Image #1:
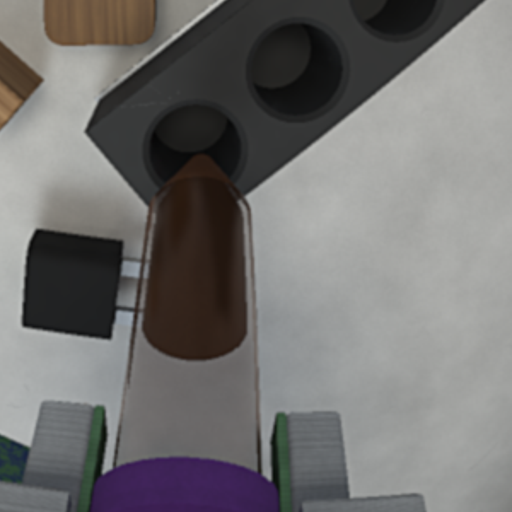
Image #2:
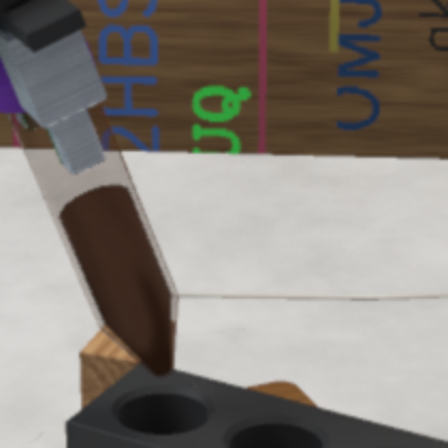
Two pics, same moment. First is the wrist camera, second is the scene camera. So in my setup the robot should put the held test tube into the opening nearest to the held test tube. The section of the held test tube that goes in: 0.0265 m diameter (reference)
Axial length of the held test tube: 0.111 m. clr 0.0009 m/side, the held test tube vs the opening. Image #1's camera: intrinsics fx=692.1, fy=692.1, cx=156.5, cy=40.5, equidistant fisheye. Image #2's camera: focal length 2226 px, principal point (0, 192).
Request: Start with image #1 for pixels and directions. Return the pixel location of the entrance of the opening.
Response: (195, 151)
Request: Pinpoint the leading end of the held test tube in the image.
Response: (201, 163)
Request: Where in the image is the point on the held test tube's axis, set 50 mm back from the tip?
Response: (196, 291)
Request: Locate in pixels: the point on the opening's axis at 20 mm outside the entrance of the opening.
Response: (198, 171)
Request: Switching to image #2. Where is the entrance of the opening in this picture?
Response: (163, 409)
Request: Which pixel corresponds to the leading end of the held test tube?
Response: (164, 372)
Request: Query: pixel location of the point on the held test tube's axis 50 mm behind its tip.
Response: (107, 236)
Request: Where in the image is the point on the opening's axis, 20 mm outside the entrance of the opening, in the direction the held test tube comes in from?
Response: (162, 352)
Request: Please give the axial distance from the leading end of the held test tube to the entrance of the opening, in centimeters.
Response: 1.36 cm
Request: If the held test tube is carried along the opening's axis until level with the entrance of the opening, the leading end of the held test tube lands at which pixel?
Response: (164, 410)
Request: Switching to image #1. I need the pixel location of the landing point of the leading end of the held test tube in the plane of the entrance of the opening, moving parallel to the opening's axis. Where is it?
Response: (198, 151)
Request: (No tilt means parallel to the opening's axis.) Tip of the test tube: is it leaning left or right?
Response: Right.
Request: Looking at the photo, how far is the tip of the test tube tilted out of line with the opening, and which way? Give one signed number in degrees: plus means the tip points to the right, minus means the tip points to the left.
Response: 7.0°
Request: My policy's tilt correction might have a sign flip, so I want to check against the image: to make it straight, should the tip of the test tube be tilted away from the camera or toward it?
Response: The tip should be tilted away from the camera.
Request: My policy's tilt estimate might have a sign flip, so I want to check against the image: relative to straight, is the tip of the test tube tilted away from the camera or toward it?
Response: The tip is tilted toward the camera.
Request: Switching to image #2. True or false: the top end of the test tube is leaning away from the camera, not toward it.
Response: False
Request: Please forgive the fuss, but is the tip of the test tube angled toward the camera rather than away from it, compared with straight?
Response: No
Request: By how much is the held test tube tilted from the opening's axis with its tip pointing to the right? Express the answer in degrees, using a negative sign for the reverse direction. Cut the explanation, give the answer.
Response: 19.0
